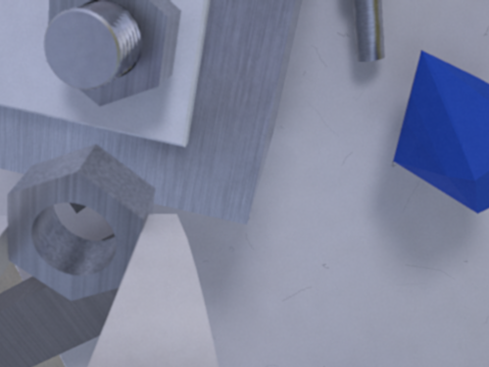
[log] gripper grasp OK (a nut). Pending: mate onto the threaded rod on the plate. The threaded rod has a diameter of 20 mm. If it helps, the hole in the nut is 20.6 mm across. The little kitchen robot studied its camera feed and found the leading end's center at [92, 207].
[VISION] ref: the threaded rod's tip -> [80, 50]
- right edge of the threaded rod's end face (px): [116, 51]
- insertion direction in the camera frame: [0.13, -0.43, 0.89]
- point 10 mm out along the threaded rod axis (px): [65, 57]
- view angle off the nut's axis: 32°
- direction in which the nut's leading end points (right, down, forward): [0.05, -0.51, 0.86]
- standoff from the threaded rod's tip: 4 mm
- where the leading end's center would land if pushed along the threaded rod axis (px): [96, 202]
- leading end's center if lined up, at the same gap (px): [75, 53]
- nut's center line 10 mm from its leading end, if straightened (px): [78, 223]

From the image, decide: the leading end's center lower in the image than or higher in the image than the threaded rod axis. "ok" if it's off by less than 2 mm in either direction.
lower

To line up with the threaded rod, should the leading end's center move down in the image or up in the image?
up

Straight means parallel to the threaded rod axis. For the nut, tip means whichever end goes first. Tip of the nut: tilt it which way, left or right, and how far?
4° to the right

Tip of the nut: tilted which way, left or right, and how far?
4° to the left

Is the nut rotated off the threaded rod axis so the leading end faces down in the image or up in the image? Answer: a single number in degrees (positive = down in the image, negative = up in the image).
-5

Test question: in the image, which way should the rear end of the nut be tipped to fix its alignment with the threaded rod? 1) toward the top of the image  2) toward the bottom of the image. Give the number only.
1
